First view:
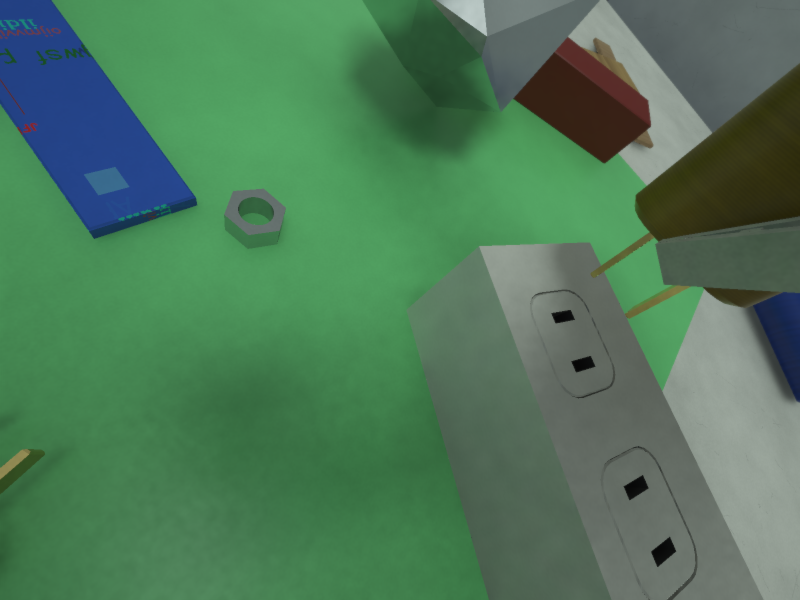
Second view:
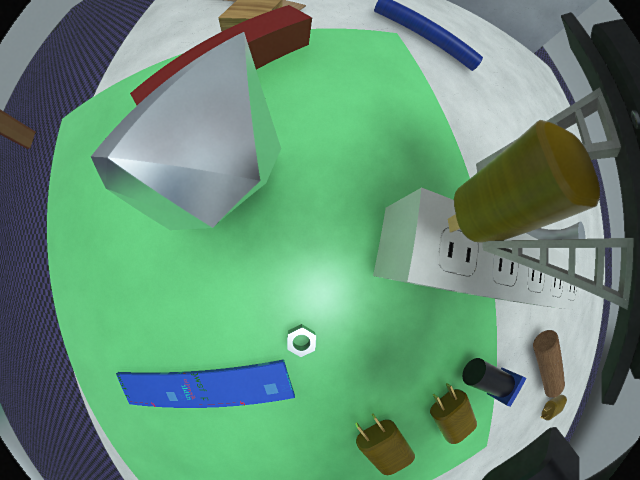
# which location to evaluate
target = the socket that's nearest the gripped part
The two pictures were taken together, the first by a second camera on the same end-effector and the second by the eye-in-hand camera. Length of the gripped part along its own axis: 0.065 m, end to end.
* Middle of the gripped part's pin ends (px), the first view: (612, 293)
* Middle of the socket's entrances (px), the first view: (573, 339)
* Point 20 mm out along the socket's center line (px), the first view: (652, 312)
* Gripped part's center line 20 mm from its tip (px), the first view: (694, 242)
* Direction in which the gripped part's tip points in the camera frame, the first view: [-0.42, 0.52, 0.74]
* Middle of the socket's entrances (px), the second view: (459, 252)
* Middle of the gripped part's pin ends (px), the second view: (460, 225)
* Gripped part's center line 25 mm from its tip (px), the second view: (493, 208)
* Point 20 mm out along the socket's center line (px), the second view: (488, 250)
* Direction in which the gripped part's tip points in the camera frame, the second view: [0.00, 0.20, 0.98]
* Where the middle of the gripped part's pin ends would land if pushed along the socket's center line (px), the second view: (450, 227)
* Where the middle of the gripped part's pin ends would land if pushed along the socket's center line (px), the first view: (585, 304)
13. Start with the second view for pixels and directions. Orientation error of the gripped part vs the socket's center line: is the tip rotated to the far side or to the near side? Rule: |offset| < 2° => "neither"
Far side
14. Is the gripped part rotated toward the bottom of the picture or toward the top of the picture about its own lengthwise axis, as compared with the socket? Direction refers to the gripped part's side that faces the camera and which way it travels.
Down
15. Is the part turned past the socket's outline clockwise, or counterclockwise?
counterclockwise
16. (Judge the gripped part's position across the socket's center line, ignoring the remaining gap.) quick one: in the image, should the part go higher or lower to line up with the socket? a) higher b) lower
b
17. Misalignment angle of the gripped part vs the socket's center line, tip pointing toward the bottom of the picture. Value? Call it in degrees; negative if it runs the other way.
7
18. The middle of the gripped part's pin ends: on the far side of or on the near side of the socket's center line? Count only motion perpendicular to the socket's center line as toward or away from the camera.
Near side
